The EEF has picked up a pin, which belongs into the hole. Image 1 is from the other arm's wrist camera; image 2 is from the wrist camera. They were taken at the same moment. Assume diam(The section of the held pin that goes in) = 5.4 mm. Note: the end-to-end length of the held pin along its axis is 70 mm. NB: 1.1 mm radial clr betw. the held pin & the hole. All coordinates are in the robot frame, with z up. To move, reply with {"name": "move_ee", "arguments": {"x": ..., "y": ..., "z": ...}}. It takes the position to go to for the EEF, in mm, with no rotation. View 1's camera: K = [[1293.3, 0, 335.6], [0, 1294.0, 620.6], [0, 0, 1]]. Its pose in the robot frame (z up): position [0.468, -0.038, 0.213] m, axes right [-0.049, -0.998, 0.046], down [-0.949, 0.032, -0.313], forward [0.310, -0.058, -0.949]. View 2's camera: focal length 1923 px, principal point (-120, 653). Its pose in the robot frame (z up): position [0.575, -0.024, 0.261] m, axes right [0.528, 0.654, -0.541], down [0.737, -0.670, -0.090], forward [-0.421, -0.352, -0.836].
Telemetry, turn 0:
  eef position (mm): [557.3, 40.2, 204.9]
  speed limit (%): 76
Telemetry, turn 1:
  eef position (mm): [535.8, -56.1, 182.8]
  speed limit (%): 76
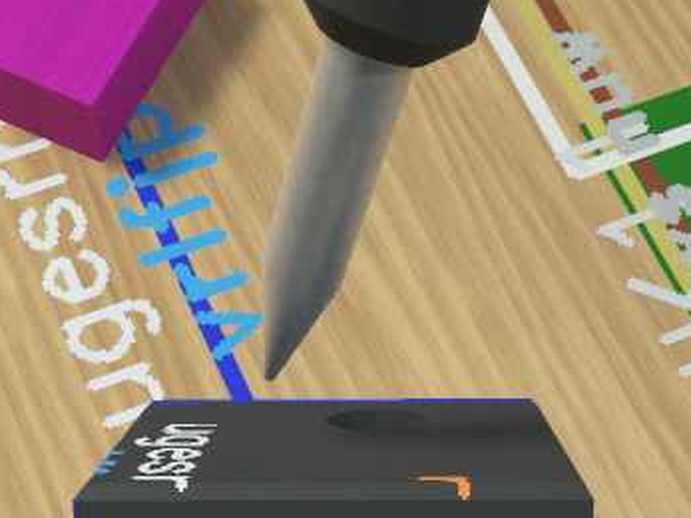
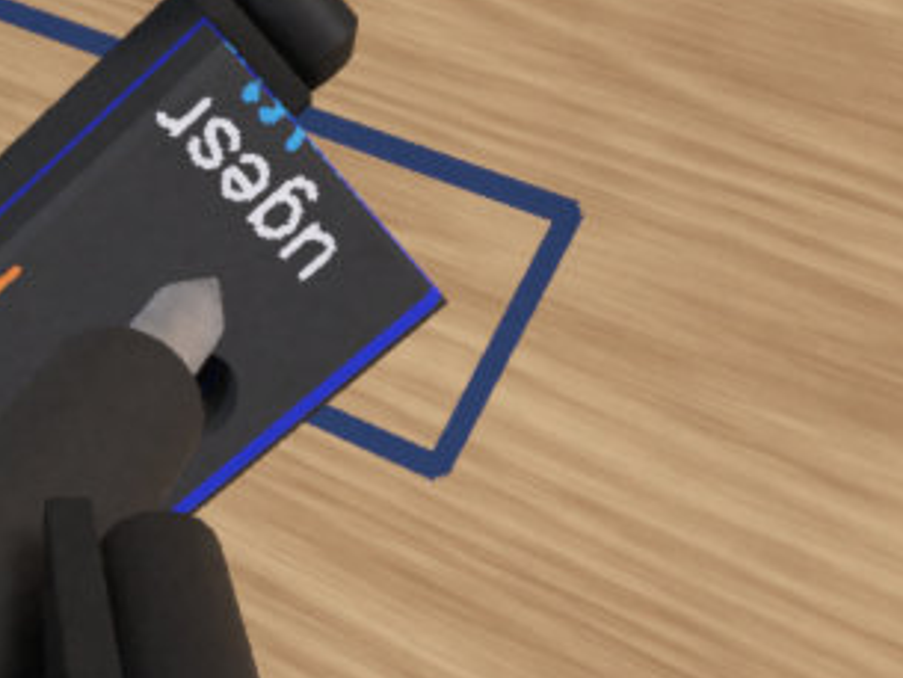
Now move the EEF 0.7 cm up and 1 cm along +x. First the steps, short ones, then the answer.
Now at [535.8, -56.1, 182.8]
Move by [10.0, 0.0, 7.0]
x: 535.8 + 10.0 = 545.8
y: -56.1 + 0.0 = -56.1
z: 182.8 + 7.0 = 189.8
Answer: {"name": "move_ee", "arguments": {"x": 545.8, "y": -56.1, "z": 189.8}}

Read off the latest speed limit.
76%

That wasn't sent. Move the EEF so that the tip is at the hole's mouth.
{"name": "move_ee", "arguments": {"x": 536.8, "y": -64.1, "z": 174.4}}

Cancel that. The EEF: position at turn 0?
[557.3, 40.2, 204.9]
